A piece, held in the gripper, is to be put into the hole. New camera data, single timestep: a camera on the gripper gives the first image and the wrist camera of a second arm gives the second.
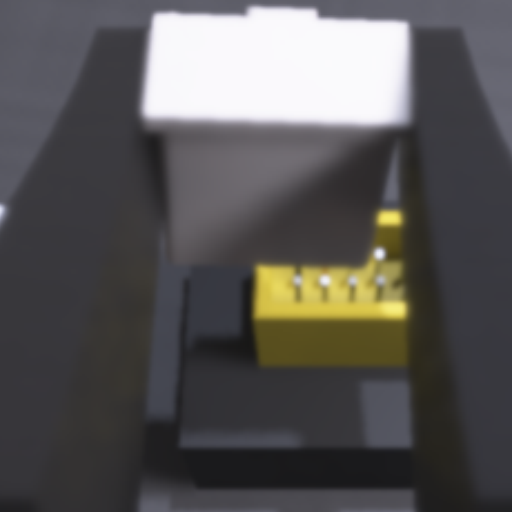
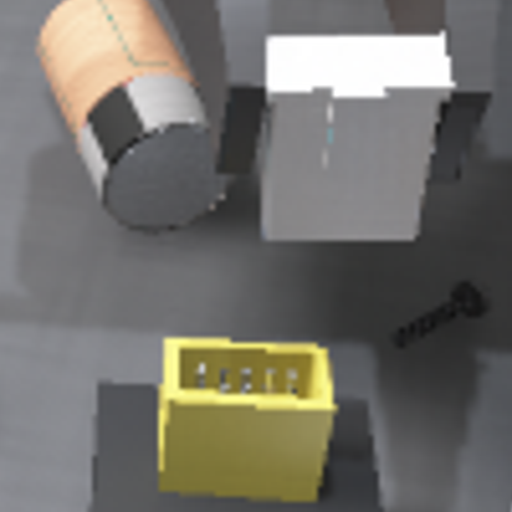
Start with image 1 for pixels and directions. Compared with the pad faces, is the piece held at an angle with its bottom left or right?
Left
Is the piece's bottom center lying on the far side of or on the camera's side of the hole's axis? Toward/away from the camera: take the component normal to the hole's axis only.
Camera's side
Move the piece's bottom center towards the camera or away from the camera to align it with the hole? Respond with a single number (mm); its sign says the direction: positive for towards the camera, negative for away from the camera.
-5
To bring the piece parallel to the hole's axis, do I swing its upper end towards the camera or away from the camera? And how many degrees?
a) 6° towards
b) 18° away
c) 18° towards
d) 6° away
a
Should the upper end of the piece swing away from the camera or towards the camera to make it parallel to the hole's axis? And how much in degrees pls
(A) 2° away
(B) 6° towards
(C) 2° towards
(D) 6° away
B
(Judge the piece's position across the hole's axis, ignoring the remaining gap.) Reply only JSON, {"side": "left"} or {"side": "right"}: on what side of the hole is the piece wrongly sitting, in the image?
{"side": "left"}
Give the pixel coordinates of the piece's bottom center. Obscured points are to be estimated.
(268, 223)
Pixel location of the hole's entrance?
(353, 262)
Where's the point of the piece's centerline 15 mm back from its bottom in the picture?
(275, 137)
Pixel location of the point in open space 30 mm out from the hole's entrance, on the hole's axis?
(362, 143)
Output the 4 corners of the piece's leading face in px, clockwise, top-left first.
(171, 178), (366, 184), (369, 270), (164, 265)
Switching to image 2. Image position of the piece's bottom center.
(336, 218)
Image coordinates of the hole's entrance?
(248, 371)
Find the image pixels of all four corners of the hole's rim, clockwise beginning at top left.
(178, 344), (317, 352), (322, 399), (179, 390)
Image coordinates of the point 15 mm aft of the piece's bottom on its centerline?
(347, 128)
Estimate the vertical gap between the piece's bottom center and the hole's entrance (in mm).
23 mm
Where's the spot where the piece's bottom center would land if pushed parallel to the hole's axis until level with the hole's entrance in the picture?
(311, 350)
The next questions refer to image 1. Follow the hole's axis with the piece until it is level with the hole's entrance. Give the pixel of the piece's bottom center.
(274, 305)
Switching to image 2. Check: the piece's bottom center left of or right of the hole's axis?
Right
